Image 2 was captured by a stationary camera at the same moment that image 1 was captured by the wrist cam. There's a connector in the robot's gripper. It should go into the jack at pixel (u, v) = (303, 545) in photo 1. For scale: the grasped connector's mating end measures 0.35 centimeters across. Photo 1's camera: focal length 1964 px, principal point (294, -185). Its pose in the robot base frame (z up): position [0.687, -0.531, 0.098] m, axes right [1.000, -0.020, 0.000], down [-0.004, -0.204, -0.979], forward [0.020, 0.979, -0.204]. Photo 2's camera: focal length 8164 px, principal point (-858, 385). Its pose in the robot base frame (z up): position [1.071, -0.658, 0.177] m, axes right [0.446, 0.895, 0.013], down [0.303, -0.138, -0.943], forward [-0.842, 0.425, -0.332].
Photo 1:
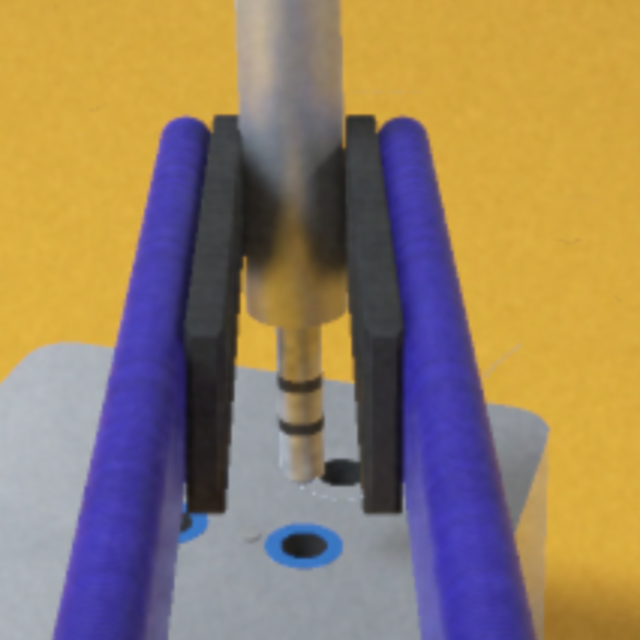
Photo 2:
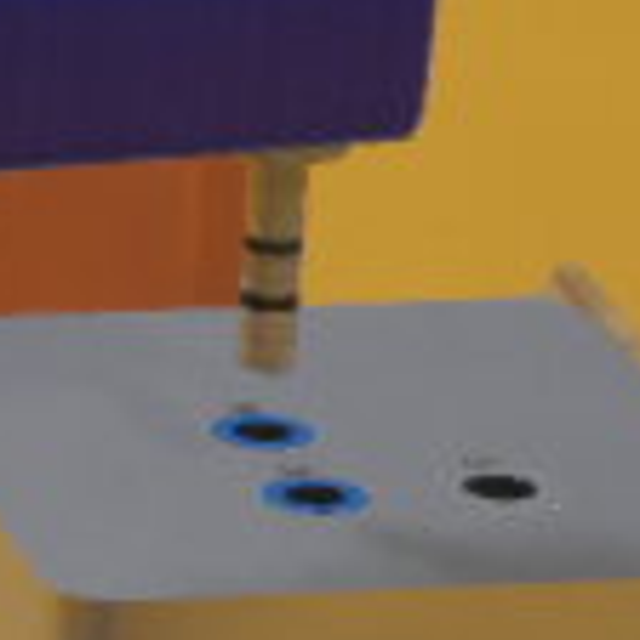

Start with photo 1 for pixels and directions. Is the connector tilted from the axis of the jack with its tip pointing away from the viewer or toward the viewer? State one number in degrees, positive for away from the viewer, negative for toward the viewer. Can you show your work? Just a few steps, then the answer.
Tip at (303, 476)
30 mm back along its center line: (291, 105)
If it were straight, that would be at (303, 109)
The difference has a component of 4.3 px away from the viewer
At about 4.67 px/mm, that's 4.3 / 4.67 = 0.9 mm
Its upper end leans asin(0.9 / 30) = 2° that way, so its tip points toward the viewer
=> -2

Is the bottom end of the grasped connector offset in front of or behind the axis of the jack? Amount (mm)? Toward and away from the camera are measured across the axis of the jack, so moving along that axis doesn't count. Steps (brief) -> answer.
Photo 1: tip at (303, 476), jack at (303, 545)
Photo 2: tip at (264, 371), jack at (315, 496)
Let g be the gap along the axis, d the offset away from photo 1's camera, and s the offset to the right in photo 1
s ≈ -0.1 mm
In photo 1 it looks 5.1 mm out along the axis: 0.85 g + 0.53 d = 5.1
In photo 2 it looks -3.5 mm across the axis (right is positive): 0.83 d + 0.56 s = -3.5
Solving: g = 8.6 mm, d = -4.1 mm
=> In front, 4.1 mm

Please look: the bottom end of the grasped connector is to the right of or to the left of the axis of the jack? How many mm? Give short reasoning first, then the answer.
Tip at (303, 476), jack at (303, 545)
Gap along the axis ≈ 8.6 mm
Pushed straight in, it lands at (302, 575)
Its miss has a component of 1.0 px to the left
Scale that way ≈ 12.53 px/mm
Offset = 1.0 / 12.53 = 0.1 mm
=> Left, 0.1 mm

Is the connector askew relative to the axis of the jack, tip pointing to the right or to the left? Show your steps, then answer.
Tip at (303, 476)
30 mm back along its center line: (291, 105)
If it were straight, that would be at (303, 109)
The difference has a component of 12.2 px to the left
At about 13.34 px/mm, that's 12.2 / 13.34 = 0.9 mm
Its upper end leans asin(0.9 / 30) = 2° that way, so its tip points to the right
=> Right

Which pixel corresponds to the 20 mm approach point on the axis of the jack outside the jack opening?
(304, 315)

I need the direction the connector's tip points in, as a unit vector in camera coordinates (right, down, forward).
[0.03, 0.98, 0.17]

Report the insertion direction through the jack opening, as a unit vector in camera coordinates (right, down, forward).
[0.00, 0.98, 0.20]

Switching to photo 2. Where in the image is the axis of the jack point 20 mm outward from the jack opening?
(335, 182)

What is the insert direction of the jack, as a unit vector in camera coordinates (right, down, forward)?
[-0.01, 0.94, 0.33]

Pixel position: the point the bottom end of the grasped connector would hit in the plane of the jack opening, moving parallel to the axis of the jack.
(256, 504)

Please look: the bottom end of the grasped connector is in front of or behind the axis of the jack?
In front

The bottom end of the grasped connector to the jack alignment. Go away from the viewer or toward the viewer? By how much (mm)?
Away, 2.2 mm

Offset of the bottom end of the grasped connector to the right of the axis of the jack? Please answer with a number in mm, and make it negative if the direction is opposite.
-3.5

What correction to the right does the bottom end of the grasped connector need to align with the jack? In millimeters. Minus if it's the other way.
3.5
